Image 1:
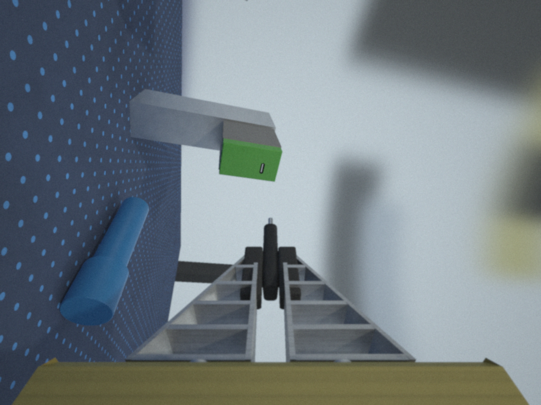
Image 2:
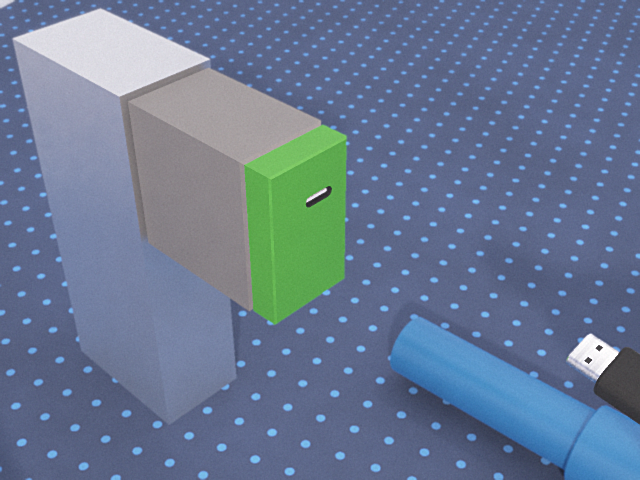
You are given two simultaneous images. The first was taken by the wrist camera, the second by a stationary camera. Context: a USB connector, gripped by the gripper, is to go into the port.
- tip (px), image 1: [270, 223]
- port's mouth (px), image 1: [262, 168]
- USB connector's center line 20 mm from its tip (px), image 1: [270, 248]
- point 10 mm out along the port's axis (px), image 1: [263, 174]
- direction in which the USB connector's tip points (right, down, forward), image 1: [0.00, -0.52, 0.86]
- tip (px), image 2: [577, 347]
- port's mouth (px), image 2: [318, 196]
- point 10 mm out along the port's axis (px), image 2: [350, 213]
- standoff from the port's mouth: 69.1 mm
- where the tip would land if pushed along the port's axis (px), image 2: [318, 206]
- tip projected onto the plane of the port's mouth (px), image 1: [258, 167]
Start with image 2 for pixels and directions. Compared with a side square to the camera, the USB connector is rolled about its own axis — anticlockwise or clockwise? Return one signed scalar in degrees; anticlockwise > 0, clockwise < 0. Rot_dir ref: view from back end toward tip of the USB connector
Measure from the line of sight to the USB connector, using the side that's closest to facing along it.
-32.6
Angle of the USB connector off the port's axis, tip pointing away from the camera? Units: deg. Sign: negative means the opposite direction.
-5.3
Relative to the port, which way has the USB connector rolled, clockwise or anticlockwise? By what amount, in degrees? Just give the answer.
12.4° anticlockwise
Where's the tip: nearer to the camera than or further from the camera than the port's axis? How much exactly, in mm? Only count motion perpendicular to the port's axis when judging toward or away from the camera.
1.8 mm further
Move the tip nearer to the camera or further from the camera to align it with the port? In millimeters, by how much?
1.8 mm nearer
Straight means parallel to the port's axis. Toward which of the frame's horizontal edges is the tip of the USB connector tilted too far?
Toward the top edge
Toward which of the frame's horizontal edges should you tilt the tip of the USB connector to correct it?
Toward the bottom edge
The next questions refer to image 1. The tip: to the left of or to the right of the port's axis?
left
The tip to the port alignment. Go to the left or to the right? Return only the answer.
right
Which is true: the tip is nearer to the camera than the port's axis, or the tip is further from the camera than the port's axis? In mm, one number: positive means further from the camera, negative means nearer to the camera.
-1.2
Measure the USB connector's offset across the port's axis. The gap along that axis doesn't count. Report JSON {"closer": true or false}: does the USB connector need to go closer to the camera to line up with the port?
{"closer": false}
